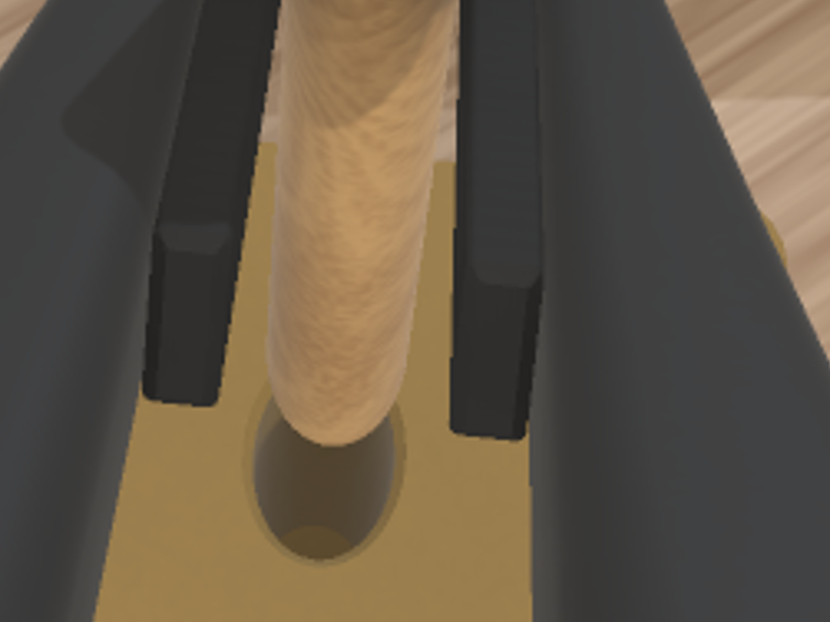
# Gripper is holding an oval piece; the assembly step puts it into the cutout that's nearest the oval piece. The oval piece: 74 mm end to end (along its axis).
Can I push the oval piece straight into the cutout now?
Yes. It's lined up and straight, so slide it straight in.
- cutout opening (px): (324, 453)
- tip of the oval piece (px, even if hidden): (336, 347)
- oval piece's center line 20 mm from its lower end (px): (355, 161)
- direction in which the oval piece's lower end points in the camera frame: [-0.01, 0.63, 0.77]
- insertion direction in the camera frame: [-0.01, 0.63, 0.77]
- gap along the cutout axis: 14 mm
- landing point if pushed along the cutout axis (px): (327, 455)
